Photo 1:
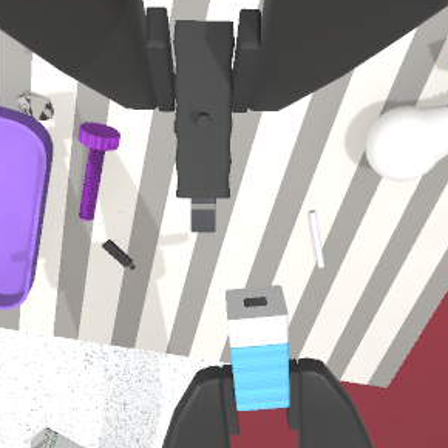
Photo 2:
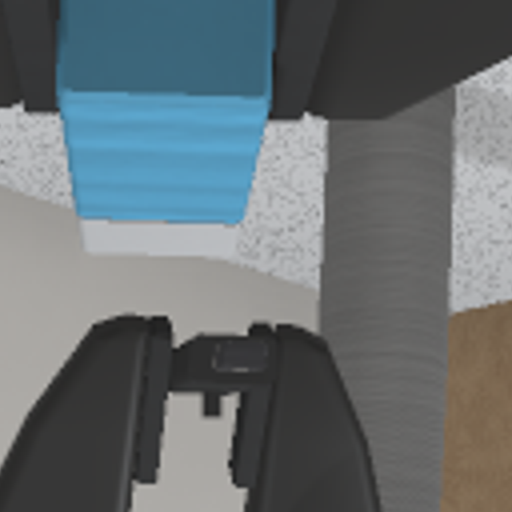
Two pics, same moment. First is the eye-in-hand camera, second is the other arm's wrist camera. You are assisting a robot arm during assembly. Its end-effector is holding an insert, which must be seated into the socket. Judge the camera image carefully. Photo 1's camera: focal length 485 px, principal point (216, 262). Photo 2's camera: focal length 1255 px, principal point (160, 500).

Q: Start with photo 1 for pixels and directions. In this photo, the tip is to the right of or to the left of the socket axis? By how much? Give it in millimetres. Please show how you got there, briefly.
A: Tip at (203, 229), socket at (255, 301)
Gap along the axis ≈ 19.4 mm
Pushed straight in, it lands at (215, 328)
Its miss has a component of 42.4 px to the left
Scale that way ≈ 5.63 px/mm
Offset = 42.4 / 5.63 = 7.5 mm
Final answer: 7.5 mm left

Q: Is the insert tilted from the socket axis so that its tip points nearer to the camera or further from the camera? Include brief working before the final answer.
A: If it were straight, the insert would be seen about 62° from end-on
It's seen about 71° from end-on
Its back end leans 71 - 62 = 9° further from the camera, so its tip points nearer to the camera
Final answer: nearer

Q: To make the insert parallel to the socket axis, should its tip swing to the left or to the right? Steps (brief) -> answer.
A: Tip at (203, 229)
20 mm back along its center line: (203, 89)
If it were straight, that would be at (186, 94)
The difference has a component of 17.1 px to the right
At about 7.57 px/mm, that's 17.1 / 7.57 = 2.3 mm
Its back end leans asin(2.3 / 20) = 7° that way, so its tip points to the left
Final answer: right

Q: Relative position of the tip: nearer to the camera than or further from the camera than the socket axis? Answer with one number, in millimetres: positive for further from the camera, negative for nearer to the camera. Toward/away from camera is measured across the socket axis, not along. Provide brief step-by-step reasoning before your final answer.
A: Photo 1: tip at (203, 229), socket at (255, 301)
Photo 2: tip at (245, 354), socket at (160, 190)
Let g be the gap along the axis, d the offset away from photo 1's camera, and s the offset to the right in photo 1
s ≈ -7.5 mm
In photo 1 it looks 11.3 mm out along the axis: 0.8 g + 0.6 d + 0.03 s = 11.3
In photo 2 it looks 13.1 mm out along the axis: 0.36 g - 0.93 d = 13.1
Solving: g = 19.4 mm, d = -6.6 mm
Final answer: -6.6

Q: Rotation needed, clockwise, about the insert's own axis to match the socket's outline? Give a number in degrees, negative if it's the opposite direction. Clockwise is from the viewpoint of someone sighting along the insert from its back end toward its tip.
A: 0
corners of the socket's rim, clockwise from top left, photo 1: (243, 298), (266, 296), (267, 305), (244, 307)
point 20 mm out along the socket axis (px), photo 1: (249, 203)
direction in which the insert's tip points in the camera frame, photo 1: [-0.02, 0.92, 0.39]
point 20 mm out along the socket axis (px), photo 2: (157, 277)
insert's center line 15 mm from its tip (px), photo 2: (216, 366)
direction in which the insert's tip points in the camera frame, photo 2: [0.12, 0.04, -0.99]
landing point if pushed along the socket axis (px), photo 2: (268, 286)

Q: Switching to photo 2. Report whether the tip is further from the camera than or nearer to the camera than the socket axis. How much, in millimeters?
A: 5.5 mm nearer

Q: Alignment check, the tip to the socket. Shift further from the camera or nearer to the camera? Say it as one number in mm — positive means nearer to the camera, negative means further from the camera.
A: -5.5
